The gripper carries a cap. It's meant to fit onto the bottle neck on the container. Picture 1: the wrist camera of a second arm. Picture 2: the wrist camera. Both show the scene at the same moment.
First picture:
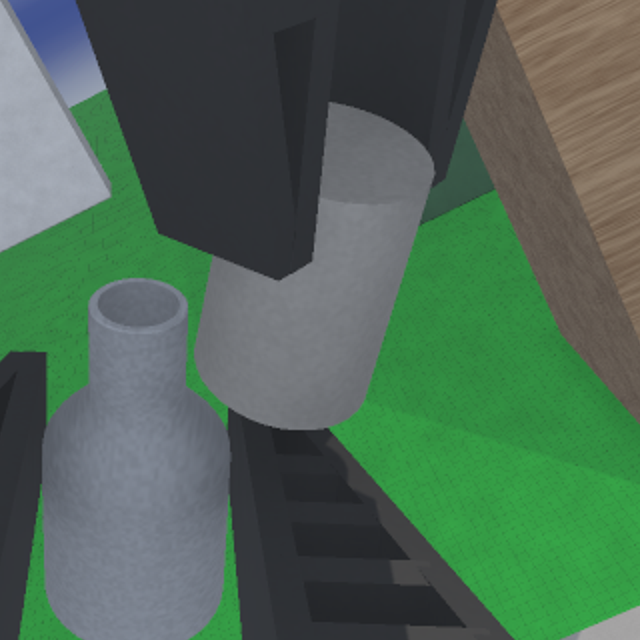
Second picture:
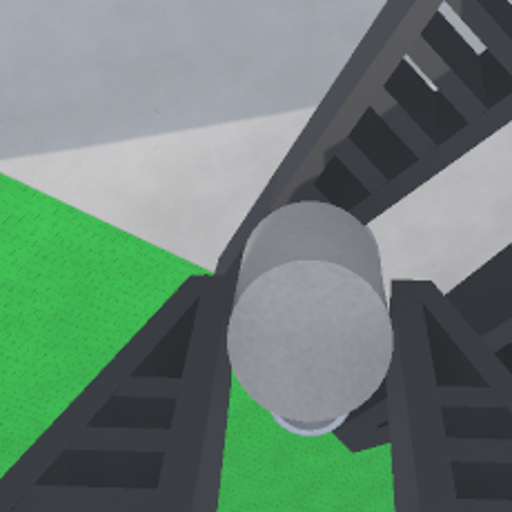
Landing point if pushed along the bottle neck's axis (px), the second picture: [310, 263]
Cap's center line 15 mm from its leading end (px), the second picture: [310, 304]
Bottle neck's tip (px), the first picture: [138, 303]

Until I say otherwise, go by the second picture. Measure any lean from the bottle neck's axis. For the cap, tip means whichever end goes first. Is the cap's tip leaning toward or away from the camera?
It's leaning away from the camera.

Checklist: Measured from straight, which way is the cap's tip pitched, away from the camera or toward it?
The tip is pitched 9.0° away from the camera.
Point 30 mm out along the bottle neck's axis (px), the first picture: [142, 68]
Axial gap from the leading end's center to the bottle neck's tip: 1.6 mm
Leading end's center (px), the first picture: [279, 366]
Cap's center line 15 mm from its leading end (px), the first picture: [308, 254]
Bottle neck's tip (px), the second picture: [309, 399]

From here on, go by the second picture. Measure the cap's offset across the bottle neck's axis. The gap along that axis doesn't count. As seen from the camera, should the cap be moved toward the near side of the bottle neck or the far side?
far

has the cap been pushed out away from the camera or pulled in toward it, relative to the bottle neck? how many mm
pulled in toward the camera, 20.7 mm
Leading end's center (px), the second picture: [310, 268]
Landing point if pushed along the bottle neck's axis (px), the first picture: [279, 378]

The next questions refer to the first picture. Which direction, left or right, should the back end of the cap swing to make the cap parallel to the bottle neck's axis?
Left

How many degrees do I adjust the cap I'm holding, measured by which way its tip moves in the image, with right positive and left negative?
6.8°

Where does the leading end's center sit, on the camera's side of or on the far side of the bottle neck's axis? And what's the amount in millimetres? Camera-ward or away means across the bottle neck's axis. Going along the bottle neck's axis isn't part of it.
12.9 mm to the camera's side
